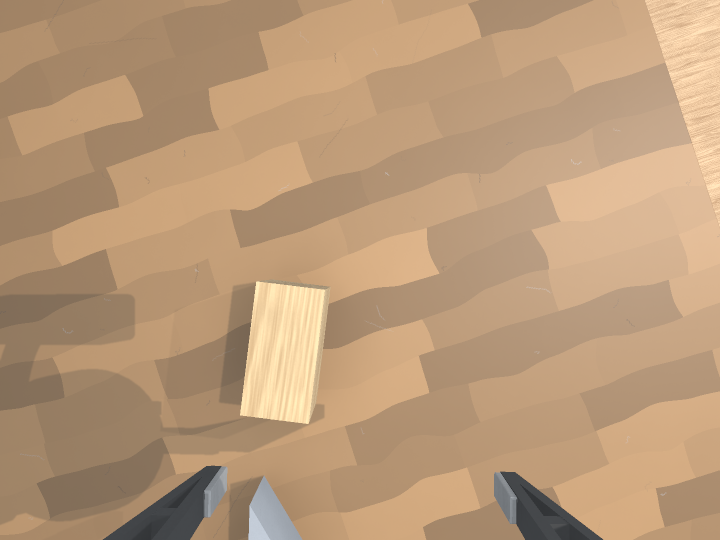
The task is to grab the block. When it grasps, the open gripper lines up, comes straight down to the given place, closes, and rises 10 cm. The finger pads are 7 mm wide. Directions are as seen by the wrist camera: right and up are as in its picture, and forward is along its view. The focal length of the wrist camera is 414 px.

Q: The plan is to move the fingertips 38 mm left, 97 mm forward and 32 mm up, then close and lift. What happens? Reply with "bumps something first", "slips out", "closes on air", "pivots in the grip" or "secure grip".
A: secure grip
